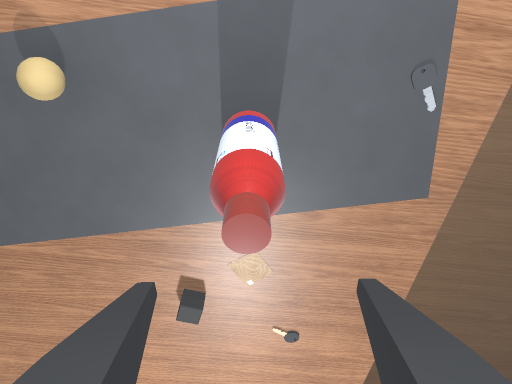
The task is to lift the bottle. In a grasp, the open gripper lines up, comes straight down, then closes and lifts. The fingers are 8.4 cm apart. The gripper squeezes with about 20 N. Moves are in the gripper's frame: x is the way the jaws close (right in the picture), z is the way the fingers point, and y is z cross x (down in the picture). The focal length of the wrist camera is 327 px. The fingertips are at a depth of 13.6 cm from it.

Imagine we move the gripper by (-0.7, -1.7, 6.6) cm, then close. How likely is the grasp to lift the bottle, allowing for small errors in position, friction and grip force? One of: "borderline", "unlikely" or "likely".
unlikely
